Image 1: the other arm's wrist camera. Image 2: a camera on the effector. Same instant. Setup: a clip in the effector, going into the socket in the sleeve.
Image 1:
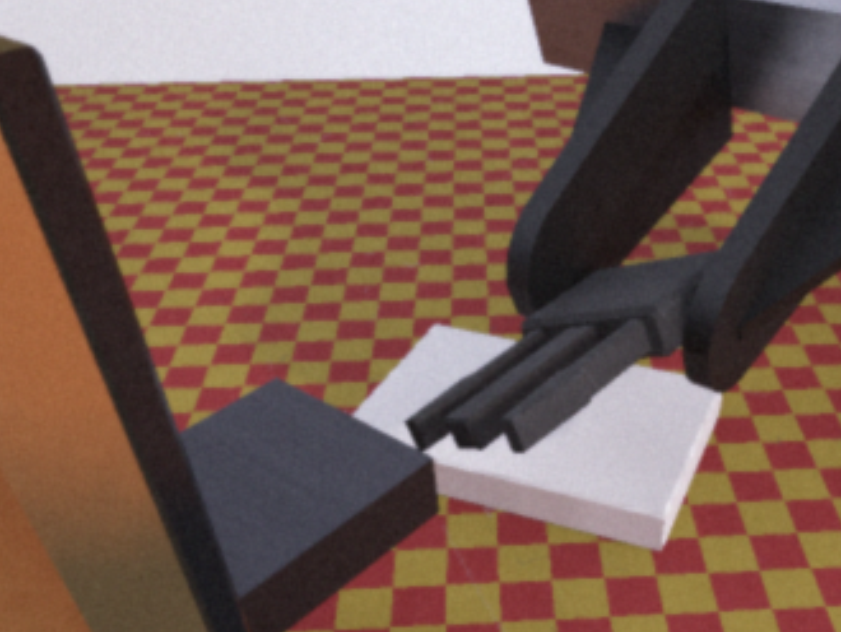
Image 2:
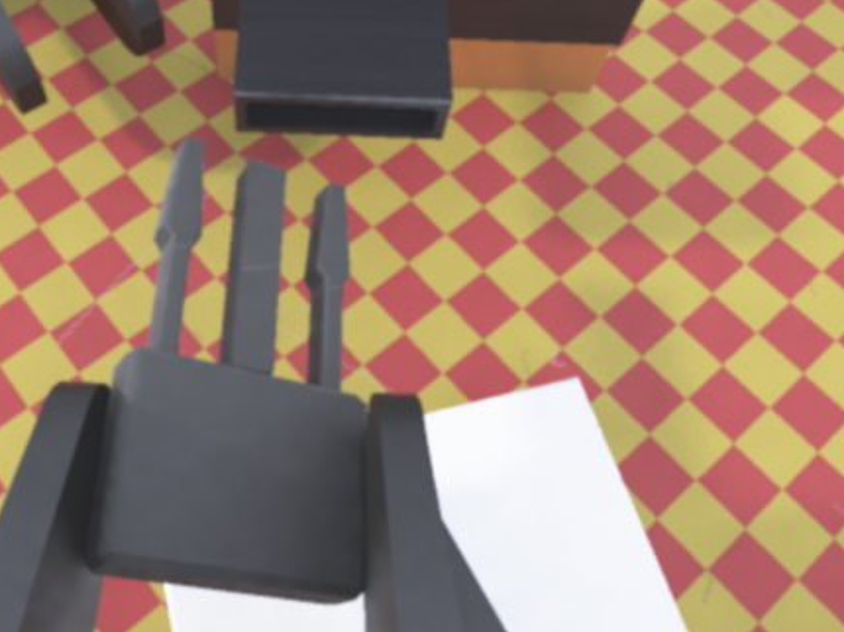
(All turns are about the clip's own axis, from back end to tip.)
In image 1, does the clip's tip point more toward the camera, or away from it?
toward
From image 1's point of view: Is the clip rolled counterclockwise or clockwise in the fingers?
counterclockwise
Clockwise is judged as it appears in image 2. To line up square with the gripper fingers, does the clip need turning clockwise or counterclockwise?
counterclockwise
